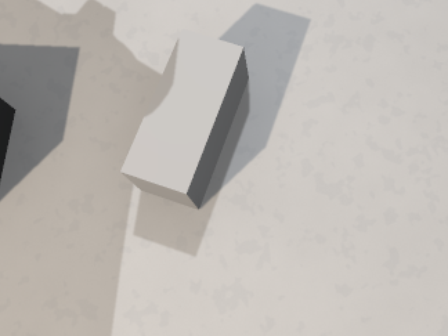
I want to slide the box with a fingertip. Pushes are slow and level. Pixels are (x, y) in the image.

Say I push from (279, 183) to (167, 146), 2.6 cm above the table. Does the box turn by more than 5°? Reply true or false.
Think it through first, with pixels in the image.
In the image, it goes mostly left.
The center of mass is at (190, 120).
The push's line passes below the center of mass.
Pushing left, below the center of mass, turns it clockwise.
Answer: true
